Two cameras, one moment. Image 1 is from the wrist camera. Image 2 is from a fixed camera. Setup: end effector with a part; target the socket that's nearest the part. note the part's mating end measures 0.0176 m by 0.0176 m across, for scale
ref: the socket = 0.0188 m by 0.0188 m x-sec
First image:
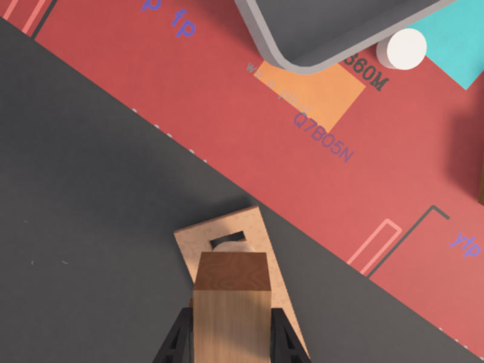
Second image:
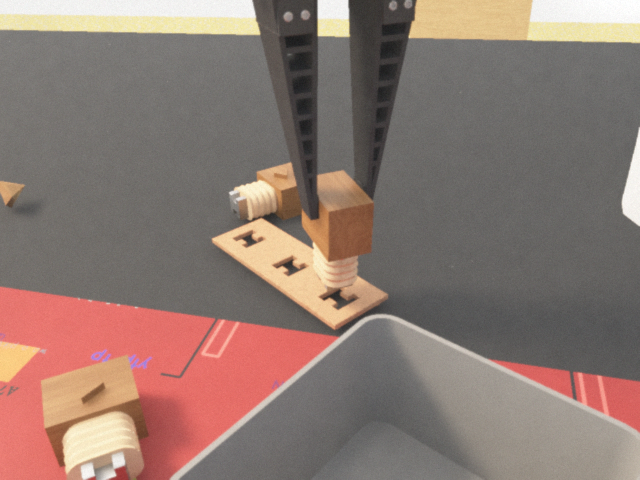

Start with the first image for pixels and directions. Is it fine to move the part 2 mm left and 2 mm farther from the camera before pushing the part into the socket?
No. That move goes the wrong way. Tilt the part's back end 2° farther from the camera, pivoting on its tip. Turn it 19° counterclockwise, as seen from its back end. Move the part 2 mm left and 2 mm closer to the camera. Then guide it straight in.
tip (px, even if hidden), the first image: (234, 265)
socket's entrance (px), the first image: (231, 251)
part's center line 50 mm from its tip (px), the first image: (232, 321)
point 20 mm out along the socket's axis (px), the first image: (231, 269)
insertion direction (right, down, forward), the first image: [-0.02, -0.28, 0.96]
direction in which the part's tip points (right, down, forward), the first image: [0.00, -0.24, 0.97]
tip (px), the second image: (334, 280)
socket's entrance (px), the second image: (339, 297)
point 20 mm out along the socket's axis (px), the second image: (338, 271)
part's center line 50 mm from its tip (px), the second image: (336, 212)
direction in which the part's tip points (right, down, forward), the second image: [0.00, 0.84, 0.55]
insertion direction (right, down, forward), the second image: [0.03, 0.85, 0.52]
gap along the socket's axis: 12 mm
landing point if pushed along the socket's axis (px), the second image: (335, 295)
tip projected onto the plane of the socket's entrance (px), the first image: (234, 255)
